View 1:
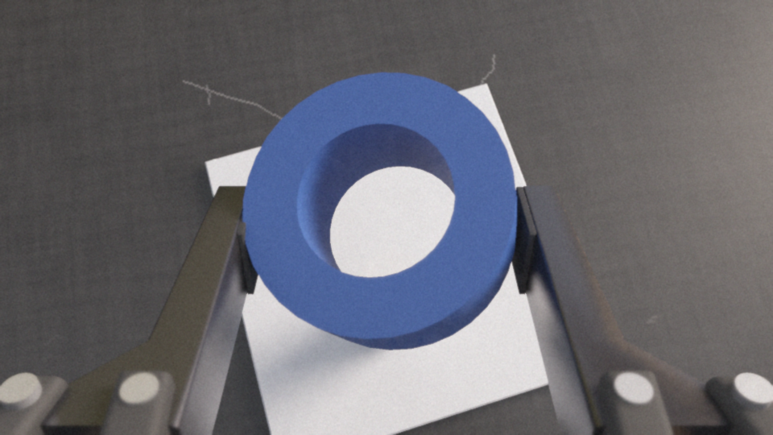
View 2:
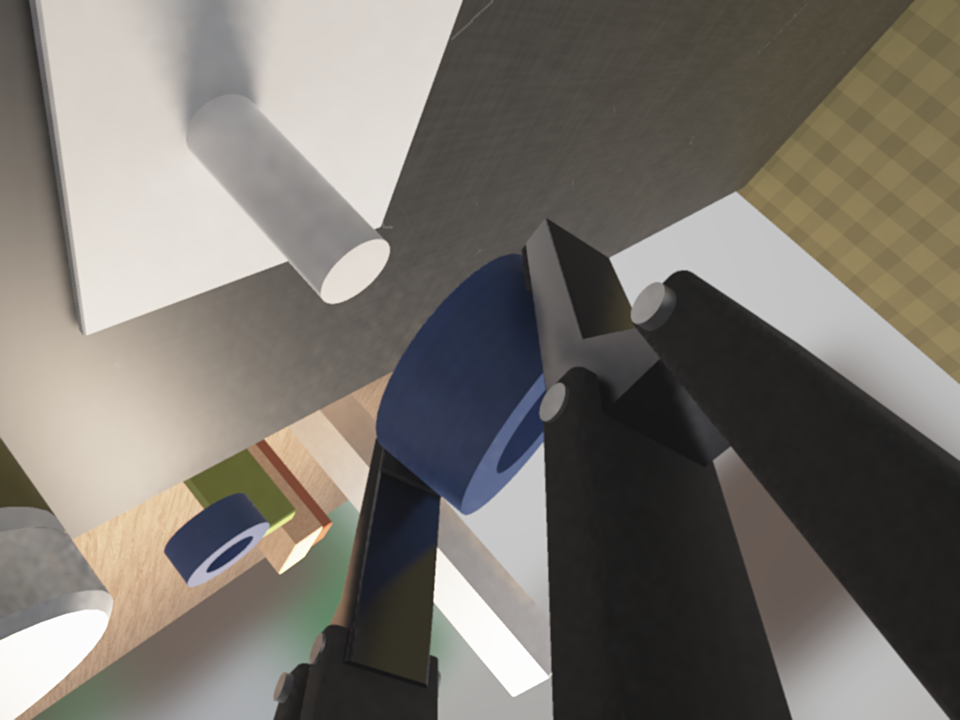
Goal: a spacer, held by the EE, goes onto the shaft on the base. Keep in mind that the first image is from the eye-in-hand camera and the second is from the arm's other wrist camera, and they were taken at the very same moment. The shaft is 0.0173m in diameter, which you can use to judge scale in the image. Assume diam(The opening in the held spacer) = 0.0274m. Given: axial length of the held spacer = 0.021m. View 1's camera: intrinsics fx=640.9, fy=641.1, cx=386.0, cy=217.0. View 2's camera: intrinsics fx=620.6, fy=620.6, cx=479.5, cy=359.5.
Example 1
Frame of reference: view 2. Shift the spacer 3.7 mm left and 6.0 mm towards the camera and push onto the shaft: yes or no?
No. Swing the spacer's tail end 9° left and 6° away from the camera, pivoting on its leading end. Then make that move, and guide it straight on.
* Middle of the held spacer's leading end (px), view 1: [396, 230]
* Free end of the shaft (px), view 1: [393, 288]
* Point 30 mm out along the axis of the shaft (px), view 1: [395, 259]
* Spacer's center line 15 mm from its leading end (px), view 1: [381, 208]
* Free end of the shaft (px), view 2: [356, 272]
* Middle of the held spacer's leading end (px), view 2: [458, 354]
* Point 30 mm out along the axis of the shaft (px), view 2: [455, 378]
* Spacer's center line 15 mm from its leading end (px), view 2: [516, 397]
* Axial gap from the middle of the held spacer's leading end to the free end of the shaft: 25.3 mm
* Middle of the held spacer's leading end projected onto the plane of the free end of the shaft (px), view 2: [377, 269]
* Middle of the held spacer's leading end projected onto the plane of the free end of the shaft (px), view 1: [394, 258]
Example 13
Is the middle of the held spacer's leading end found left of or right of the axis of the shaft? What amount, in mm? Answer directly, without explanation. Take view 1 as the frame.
0.2 mm right
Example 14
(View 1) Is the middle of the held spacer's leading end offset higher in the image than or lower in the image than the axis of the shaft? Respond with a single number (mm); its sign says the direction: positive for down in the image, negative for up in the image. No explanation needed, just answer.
-7.1
